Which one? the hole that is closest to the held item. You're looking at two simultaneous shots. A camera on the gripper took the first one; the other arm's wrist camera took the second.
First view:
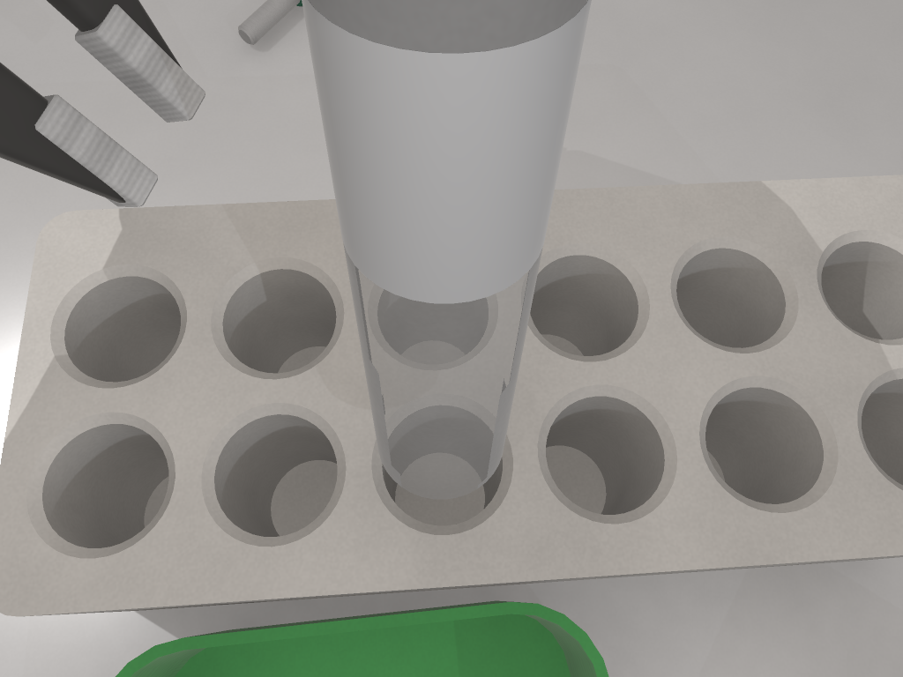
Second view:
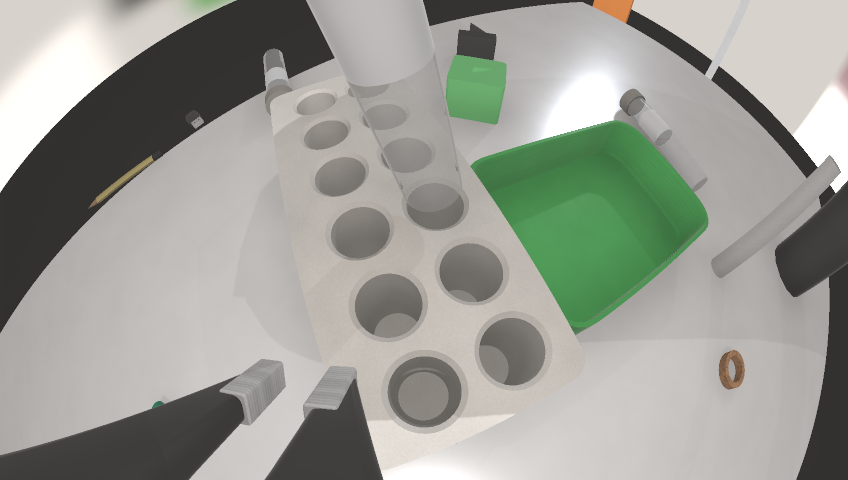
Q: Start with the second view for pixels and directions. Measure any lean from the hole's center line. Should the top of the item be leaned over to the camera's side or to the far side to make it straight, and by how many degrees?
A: To the far side, 5 degrees.
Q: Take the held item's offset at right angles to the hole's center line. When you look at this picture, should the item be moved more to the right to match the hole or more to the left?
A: right
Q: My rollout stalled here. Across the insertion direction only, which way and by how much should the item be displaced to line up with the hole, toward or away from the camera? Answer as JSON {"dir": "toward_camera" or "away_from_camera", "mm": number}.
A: {"dir": "away_from_camera", "mm": 1.2}
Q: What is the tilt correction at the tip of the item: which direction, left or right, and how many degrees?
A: Left, 12°
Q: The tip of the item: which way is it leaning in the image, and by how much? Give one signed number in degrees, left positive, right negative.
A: -12°
